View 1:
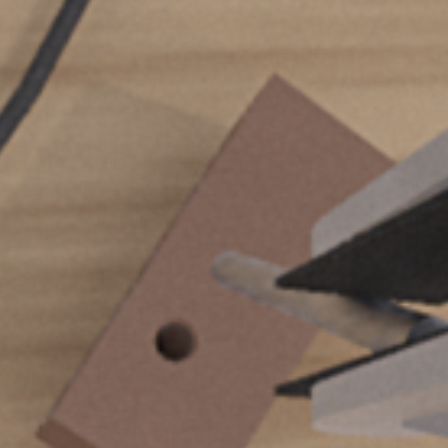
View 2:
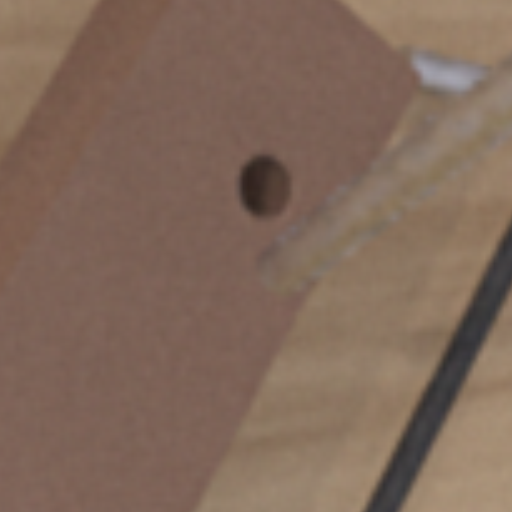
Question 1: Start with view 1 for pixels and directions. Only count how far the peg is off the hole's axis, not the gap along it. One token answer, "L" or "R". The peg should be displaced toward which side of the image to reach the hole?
L
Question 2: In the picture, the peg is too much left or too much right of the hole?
Too much right
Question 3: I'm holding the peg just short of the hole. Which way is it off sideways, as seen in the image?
Right.
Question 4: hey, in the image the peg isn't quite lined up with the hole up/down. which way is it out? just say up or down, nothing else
up
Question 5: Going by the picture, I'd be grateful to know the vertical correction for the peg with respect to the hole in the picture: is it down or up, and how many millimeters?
Down, 8 mm
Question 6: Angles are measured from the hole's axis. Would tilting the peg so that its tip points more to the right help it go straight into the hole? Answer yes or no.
no
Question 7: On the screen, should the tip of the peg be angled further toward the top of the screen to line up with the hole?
No
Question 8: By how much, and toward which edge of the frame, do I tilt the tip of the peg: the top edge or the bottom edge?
23° toward the bottom edge
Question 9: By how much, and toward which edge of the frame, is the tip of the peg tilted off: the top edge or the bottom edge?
23° toward the top edge
